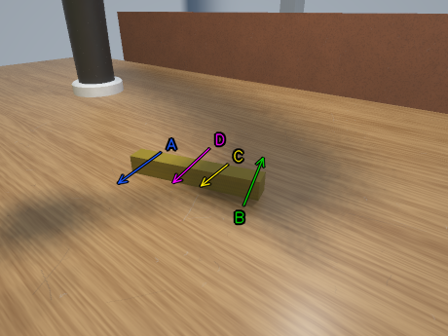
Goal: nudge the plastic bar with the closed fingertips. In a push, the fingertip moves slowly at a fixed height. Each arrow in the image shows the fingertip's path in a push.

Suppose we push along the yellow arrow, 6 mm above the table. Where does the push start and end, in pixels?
From (227, 164) to (201, 185)

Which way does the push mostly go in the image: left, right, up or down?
left

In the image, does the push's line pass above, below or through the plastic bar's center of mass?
Below it

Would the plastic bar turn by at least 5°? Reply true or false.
true
